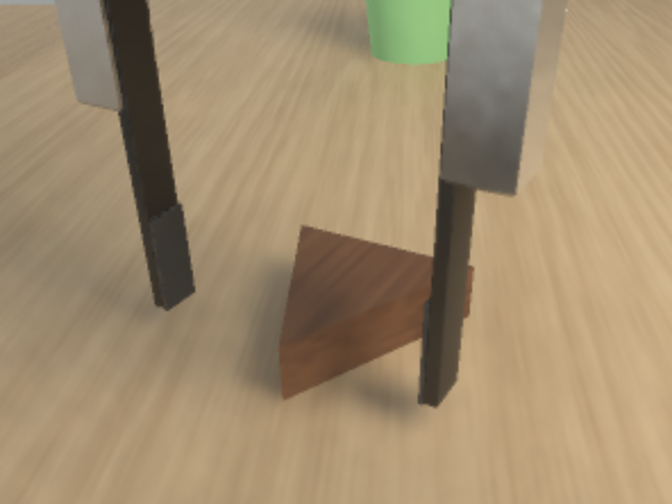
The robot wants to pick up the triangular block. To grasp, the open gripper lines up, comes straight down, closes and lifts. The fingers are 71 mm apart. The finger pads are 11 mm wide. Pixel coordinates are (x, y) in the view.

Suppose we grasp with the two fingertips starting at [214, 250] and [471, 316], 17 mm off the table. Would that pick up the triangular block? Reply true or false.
false
